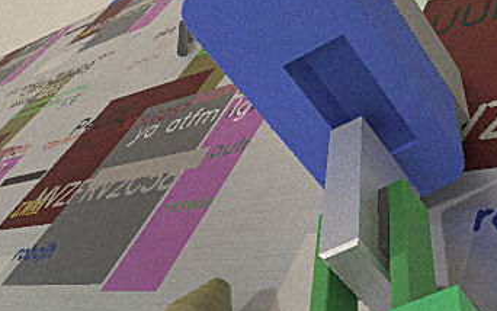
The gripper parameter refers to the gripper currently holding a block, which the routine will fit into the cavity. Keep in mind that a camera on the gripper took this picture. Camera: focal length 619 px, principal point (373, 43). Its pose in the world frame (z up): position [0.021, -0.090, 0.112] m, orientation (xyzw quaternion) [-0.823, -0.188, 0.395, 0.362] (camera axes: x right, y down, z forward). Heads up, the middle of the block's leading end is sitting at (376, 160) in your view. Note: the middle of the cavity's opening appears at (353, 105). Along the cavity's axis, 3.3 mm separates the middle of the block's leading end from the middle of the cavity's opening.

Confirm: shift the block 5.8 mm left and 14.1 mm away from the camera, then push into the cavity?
No. That move goes the wrong way. Shift the block 5.8 mm left and 14.1 mm towards the camera. Then slide it straight in.

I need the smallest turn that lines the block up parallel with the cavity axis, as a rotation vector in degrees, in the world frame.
[0, 0, 0]

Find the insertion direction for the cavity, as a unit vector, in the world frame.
[-0.69, 0.72, 0.00]
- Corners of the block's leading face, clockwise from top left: (334, 130), (360, 117), (414, 189), (390, 200)
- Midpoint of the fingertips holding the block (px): (373, 212)
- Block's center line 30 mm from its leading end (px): (376, 258)
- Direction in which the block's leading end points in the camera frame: [0.00, -0.50, 0.86]
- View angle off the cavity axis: 35.7°
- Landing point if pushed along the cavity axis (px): (376, 152)
